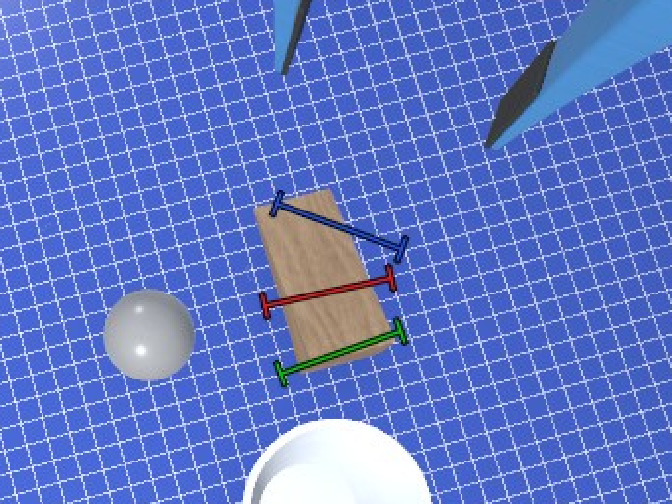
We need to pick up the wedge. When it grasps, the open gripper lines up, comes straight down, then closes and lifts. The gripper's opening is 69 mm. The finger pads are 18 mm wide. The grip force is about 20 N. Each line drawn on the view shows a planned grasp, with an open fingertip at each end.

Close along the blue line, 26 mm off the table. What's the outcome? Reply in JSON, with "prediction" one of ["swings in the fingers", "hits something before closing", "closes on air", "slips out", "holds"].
{"prediction": "closes on air"}
